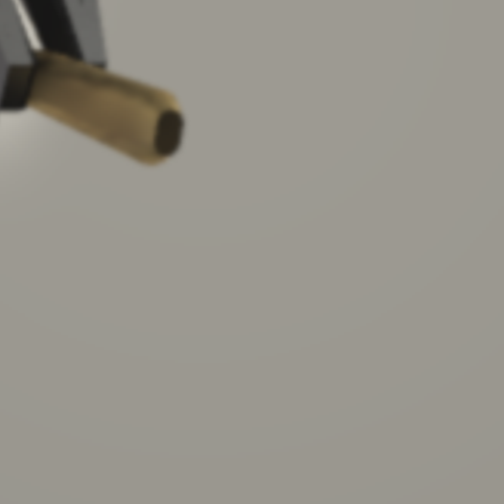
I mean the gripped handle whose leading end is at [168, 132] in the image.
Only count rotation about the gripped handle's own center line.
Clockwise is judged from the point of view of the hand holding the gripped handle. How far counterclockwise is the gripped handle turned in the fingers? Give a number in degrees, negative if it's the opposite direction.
7.9

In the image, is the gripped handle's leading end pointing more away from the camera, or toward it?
toward

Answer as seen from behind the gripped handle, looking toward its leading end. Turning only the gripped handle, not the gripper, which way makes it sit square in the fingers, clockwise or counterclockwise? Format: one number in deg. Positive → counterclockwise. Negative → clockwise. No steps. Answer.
-7.9

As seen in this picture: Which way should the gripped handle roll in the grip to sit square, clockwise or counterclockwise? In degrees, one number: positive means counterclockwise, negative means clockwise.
7.9
